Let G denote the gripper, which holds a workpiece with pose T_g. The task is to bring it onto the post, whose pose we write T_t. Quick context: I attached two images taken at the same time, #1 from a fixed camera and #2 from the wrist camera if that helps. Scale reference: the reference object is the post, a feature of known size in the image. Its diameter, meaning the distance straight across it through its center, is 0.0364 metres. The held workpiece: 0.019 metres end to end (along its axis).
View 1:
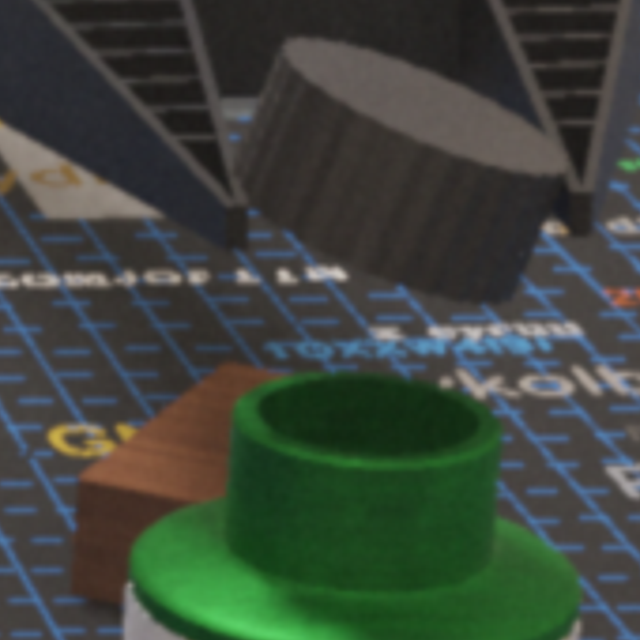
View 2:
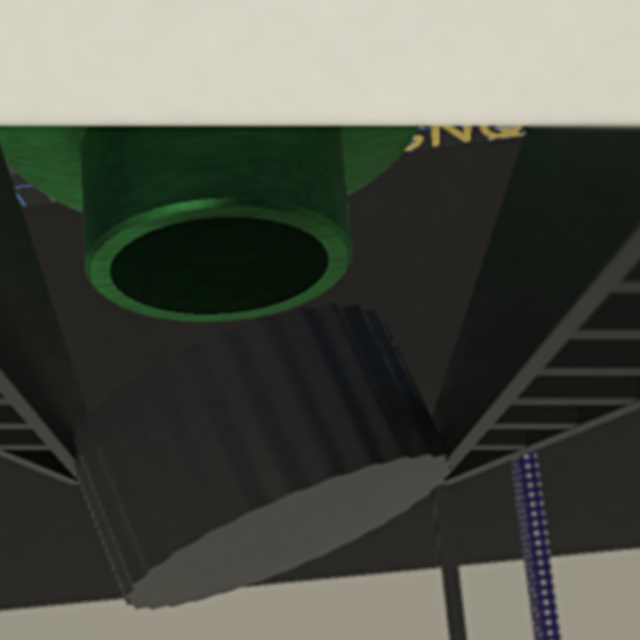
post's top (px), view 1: (368, 415)
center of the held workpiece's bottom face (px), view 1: (371, 233)
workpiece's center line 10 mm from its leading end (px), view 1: (399, 167)
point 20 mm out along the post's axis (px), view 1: (379, 272)
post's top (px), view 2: (219, 270)
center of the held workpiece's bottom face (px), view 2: (230, 396)
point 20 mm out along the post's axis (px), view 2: (229, 409)
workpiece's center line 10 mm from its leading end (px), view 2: (261, 468)
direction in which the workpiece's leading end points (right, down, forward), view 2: [-0.39, -0.89, 0.23]
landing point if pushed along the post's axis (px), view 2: (218, 233)
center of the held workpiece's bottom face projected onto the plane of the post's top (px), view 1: (359, 388)
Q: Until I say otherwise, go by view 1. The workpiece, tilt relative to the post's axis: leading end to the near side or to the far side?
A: near side
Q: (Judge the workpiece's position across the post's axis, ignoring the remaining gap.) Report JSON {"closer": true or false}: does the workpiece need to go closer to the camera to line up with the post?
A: {"closer": true}
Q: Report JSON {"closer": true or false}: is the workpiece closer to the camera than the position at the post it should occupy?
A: {"closer": false}
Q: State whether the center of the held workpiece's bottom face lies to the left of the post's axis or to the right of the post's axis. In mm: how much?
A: 1.5 mm left
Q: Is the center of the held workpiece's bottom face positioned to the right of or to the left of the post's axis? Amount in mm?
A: 1.5 mm left
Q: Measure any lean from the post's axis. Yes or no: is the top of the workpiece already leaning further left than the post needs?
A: no
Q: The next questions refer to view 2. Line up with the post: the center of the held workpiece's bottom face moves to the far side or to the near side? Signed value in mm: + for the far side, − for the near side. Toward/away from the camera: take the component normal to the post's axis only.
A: 10.6
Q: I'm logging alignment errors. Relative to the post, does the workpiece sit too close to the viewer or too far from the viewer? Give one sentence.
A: It sits too close to the viewer.
